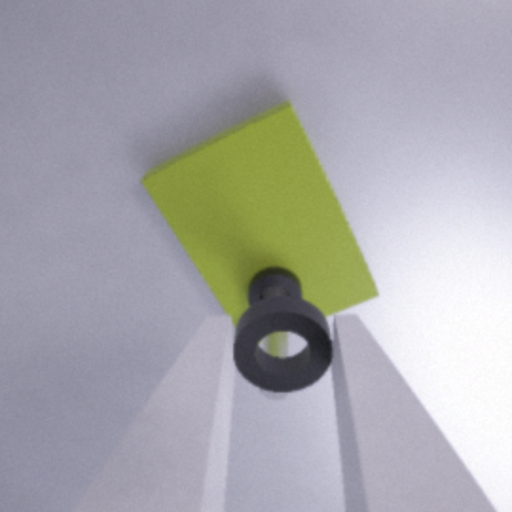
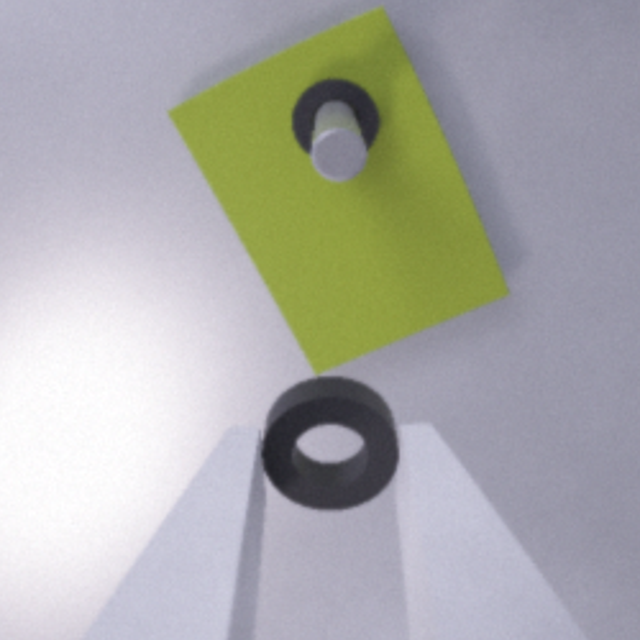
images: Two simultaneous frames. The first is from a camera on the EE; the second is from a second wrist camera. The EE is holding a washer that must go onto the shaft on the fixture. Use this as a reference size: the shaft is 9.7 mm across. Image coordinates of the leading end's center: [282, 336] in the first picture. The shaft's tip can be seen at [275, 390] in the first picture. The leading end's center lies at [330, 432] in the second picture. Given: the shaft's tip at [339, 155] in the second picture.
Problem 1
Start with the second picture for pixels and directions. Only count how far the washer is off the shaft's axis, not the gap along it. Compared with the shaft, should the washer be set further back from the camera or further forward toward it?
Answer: Further forward

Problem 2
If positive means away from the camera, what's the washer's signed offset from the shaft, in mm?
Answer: +40.2 mm

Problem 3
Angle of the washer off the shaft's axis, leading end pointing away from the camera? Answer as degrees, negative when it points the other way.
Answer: -1.7

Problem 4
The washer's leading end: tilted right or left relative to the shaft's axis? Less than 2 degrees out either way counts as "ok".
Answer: ok

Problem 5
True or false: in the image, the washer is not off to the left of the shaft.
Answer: False

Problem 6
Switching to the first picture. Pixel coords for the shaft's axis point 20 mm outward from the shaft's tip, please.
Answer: [275, 437]

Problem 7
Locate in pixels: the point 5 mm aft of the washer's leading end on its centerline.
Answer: [282, 349]

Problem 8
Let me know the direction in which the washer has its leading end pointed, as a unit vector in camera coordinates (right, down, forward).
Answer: [0.02, -0.60, 0.80]

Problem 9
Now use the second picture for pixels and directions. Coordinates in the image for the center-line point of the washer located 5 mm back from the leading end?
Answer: [330, 450]

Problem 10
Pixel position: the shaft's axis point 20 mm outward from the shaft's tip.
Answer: [341, 176]

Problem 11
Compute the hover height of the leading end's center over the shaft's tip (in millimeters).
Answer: 26.8 mm

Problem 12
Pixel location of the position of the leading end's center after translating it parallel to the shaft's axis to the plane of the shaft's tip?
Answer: [329, 362]

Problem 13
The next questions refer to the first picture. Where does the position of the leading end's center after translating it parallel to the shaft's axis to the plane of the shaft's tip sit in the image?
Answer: [281, 276]

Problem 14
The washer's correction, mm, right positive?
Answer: -2.0 mm

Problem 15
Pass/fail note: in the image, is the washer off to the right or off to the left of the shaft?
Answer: Off to the right
